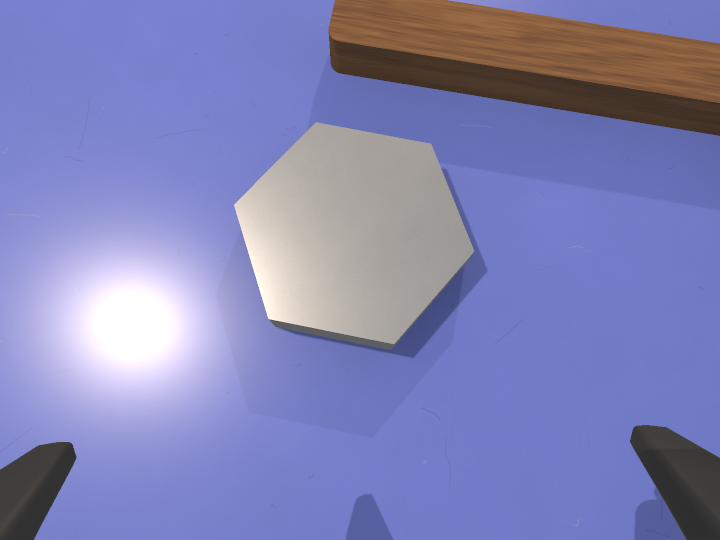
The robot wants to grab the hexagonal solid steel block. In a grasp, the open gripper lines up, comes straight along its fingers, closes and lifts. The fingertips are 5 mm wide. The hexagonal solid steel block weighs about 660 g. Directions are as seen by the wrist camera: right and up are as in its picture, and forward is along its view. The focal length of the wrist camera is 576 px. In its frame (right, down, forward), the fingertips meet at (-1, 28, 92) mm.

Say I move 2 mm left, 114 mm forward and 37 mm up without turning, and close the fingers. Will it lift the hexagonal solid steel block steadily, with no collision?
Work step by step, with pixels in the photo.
Open fingertips: (226, 247) and (475, 241)
Their height above the table: 11 mm
Way in: clear.
The fingers overlap it by 11 mm from their tips.
Width at the pads: 78 mm
Once gripped, the pads press on it about 10° from head-on.
Weight: about 660 g
Center of mass: (353, 235)
The pads can hold that.
Answer: Yes

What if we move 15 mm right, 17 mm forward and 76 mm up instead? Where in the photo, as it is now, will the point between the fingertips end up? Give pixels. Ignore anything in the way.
(436, 12)
